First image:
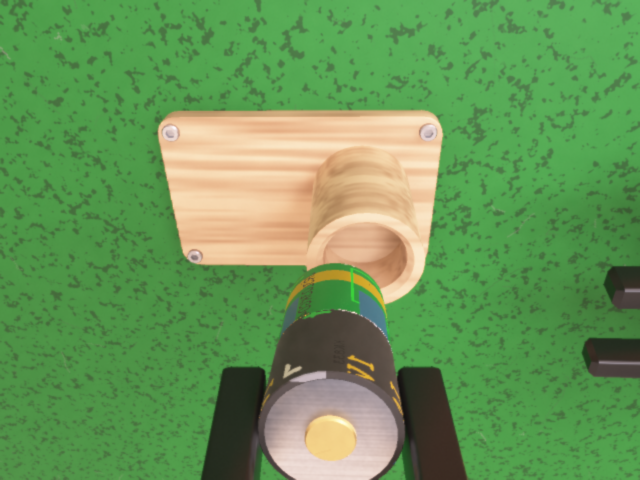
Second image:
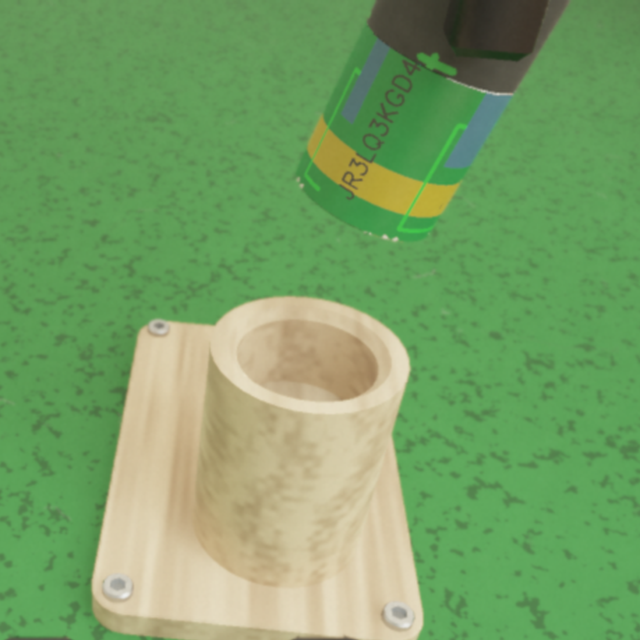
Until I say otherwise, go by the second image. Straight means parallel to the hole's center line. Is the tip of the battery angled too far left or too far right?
Too far left
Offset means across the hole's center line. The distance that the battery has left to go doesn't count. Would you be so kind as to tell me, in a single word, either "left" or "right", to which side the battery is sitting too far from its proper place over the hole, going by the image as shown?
right
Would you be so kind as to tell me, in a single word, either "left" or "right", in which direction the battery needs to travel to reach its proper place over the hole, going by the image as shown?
left
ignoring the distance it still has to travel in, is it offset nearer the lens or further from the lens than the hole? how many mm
further from the lens, 9.8 mm
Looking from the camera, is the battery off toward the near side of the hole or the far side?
Far side
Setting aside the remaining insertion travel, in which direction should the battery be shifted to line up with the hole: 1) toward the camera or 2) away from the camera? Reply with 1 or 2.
1
